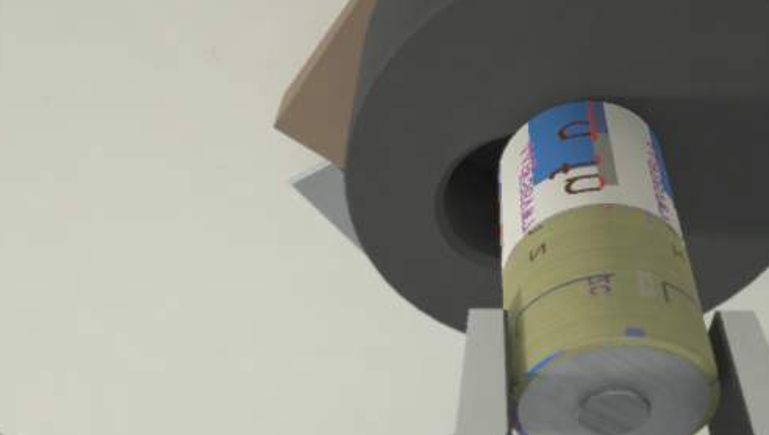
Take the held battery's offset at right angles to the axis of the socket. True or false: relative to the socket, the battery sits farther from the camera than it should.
False
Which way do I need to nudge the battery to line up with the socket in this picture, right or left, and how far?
Left, 12.6 mm
